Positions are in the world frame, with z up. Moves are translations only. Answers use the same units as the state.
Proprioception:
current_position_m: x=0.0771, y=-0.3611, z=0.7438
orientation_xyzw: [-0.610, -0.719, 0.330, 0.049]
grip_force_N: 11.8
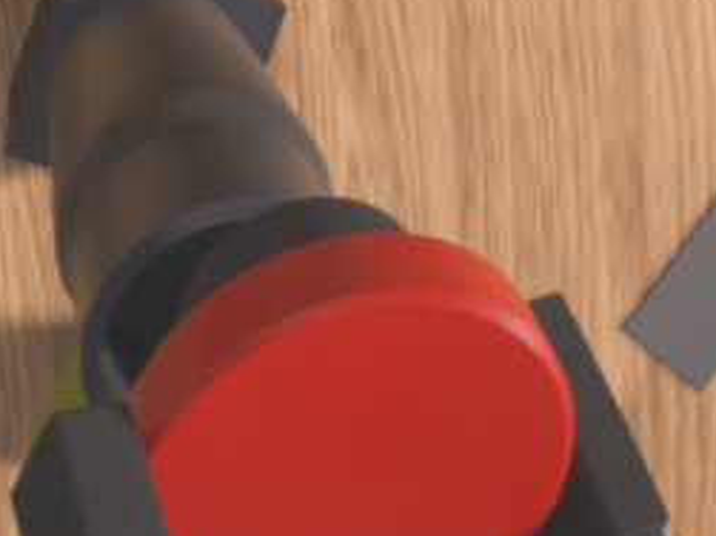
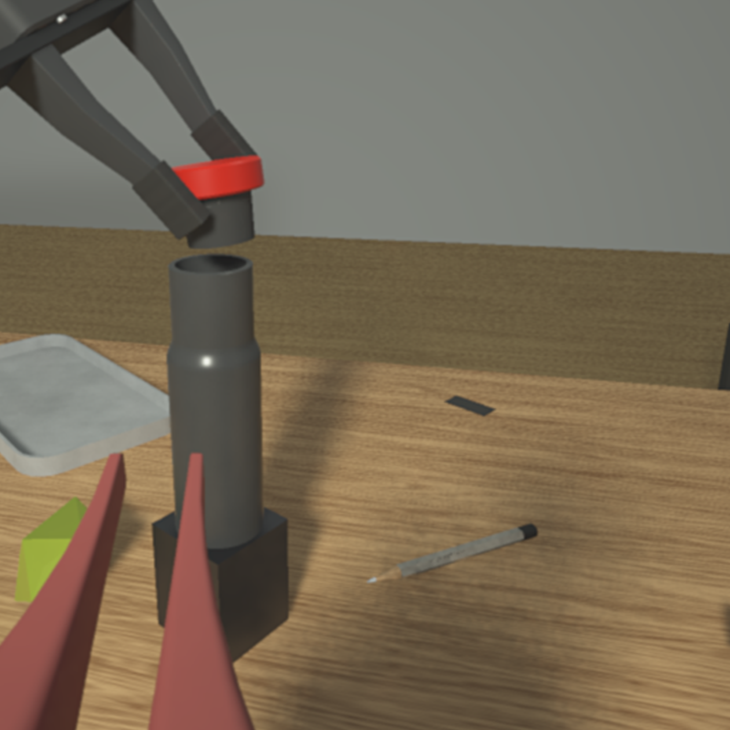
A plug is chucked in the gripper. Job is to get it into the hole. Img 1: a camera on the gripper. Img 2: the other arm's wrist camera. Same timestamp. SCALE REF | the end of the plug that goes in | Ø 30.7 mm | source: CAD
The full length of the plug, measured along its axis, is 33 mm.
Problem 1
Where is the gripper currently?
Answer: x=0.0771, y=-0.3611, z=0.7438
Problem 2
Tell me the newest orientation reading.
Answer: [-0.610, -0.719, 0.330, 0.049]
